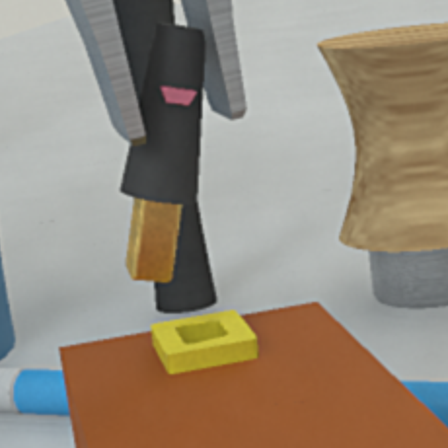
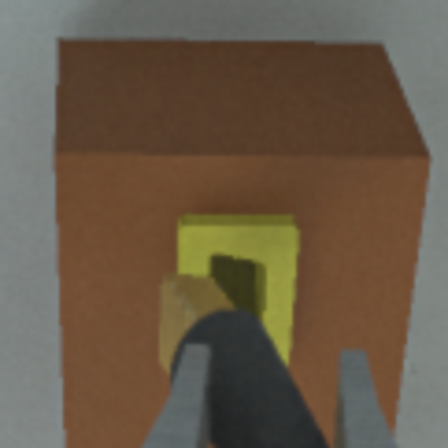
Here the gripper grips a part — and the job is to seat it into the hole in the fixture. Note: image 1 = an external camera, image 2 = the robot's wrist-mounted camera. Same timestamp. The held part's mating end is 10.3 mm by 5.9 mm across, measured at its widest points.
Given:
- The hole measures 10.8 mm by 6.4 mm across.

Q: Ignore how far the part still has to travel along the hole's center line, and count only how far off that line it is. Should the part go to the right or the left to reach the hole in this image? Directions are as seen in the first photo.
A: The right
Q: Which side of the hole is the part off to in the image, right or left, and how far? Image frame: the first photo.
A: Left, 6.4 mm
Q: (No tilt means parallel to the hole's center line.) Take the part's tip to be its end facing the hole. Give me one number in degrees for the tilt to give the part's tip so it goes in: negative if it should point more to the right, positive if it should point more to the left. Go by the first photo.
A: -16°
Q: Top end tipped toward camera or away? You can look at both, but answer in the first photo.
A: away
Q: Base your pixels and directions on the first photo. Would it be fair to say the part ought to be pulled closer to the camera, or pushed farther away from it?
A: pulled
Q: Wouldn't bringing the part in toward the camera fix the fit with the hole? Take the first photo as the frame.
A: Yes
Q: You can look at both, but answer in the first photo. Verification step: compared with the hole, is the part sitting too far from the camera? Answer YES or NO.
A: YES
